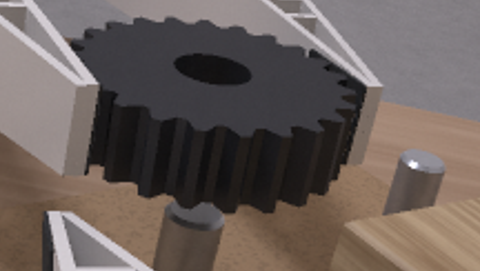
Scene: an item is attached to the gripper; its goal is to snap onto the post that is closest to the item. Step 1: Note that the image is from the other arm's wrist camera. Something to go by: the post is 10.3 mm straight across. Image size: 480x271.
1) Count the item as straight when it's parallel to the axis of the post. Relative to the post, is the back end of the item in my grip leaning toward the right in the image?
No
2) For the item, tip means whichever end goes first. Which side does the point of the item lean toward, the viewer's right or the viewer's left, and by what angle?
The viewer's right, 2°
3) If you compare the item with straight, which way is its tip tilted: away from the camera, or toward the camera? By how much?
Away from the camera, 3 degrees
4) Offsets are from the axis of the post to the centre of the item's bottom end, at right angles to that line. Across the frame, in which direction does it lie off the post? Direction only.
left
